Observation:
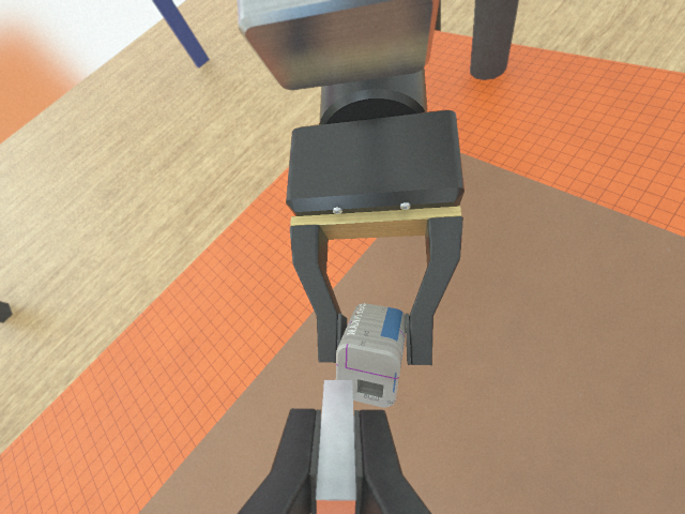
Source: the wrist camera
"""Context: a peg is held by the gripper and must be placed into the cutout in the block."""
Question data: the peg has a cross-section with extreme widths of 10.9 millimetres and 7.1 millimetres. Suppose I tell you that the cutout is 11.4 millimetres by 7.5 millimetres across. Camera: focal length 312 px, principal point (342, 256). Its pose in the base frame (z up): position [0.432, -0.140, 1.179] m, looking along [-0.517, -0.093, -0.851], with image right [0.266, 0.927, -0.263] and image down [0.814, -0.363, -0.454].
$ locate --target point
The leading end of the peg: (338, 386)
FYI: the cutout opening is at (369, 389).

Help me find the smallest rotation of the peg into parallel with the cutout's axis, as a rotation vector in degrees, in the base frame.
[7, -7, -11]
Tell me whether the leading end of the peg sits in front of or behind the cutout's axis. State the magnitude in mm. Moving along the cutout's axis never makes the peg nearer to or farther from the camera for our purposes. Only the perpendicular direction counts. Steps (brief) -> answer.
Tip at (338, 386), cutout at (369, 389)
Gap along the axis ≈ 11.5 mm
Pushed straight in, it lands at (345, 366)
Its miss has a component of 13.6 px toward the viewer
Scale that way ≈ 1.71 px/mm
Offset = 13.6 / 1.71 = 8.0 mm
Answer: 8.0 mm in front
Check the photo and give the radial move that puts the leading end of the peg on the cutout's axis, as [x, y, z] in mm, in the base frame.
[10.7, 5.7, -8.9]
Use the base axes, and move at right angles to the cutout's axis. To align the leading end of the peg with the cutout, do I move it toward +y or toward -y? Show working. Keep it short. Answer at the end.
Move to the right ≈ 12.8 mm, along [0.57, 0.79, -0.24]
Move away from the viewer ≈ 8.0 mm, along [0.43, -0.54, -0.72]
y: 12.8 × 0.79 + 8.0 × -0.54 = 5.8 mm
Answer: +y
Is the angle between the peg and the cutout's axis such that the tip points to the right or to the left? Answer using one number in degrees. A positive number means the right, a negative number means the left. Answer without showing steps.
-15
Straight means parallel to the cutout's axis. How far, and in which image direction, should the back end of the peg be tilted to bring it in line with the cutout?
15° to the left
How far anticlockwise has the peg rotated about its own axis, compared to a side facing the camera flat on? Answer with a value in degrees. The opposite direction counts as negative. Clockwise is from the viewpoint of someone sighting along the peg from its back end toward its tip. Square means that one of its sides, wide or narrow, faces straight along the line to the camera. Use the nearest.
0
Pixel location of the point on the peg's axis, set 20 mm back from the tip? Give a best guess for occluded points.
(337, 433)
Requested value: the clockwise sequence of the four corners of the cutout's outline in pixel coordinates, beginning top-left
(357, 380), (383, 386), (382, 398), (356, 392)
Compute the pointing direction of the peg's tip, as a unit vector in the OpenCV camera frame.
[0.00, -0.43, 0.90]
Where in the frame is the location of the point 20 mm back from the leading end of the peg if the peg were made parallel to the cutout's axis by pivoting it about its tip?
(321, 430)
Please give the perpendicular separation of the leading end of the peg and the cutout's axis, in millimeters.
15.1
